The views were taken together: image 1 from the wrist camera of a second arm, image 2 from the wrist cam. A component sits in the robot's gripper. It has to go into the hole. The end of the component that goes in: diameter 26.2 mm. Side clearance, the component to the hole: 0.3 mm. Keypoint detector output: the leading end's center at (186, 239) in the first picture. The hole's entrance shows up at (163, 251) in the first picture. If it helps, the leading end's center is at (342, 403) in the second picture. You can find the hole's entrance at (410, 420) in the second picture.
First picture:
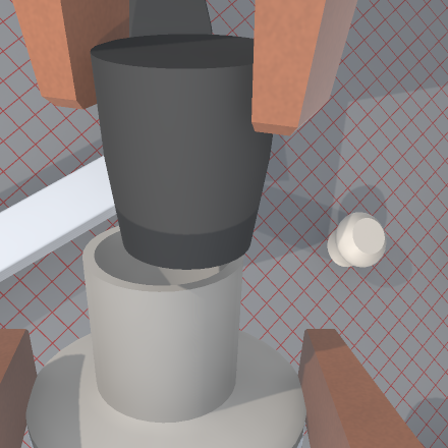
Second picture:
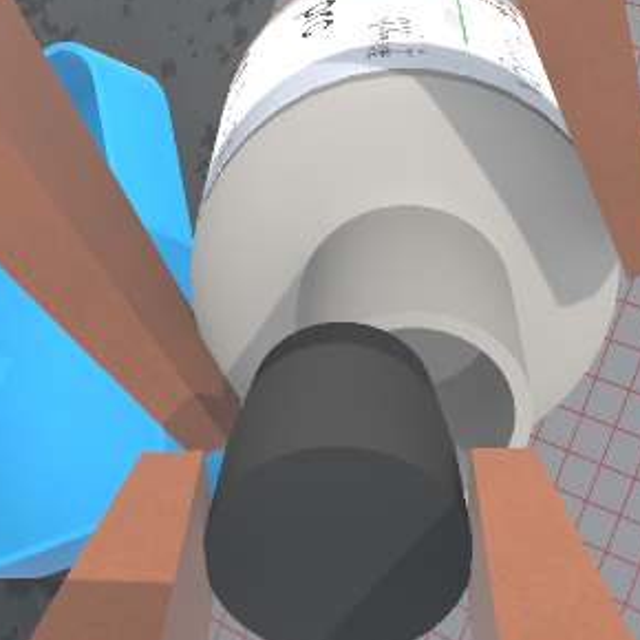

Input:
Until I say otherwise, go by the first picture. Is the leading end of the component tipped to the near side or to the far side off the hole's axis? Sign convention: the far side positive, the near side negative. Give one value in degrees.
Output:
0

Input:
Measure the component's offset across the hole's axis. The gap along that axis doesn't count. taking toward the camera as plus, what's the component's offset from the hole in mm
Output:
+10.2 mm

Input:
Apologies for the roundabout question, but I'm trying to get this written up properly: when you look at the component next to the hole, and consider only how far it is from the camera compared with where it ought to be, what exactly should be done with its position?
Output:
Move it farther from the camera

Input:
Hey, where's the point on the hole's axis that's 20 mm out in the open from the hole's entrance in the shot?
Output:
(160, 146)

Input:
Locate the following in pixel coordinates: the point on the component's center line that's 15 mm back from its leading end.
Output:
(187, 151)

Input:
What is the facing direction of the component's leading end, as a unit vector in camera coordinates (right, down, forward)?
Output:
[0.00, 0.80, 0.60]

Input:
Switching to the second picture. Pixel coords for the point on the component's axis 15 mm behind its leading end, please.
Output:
(340, 476)

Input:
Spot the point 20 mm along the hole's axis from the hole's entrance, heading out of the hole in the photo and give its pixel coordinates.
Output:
(414, 515)

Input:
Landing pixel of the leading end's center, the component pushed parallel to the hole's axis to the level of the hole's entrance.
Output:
(343, 372)

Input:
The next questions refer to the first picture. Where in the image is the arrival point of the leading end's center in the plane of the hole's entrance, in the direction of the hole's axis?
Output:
(186, 276)
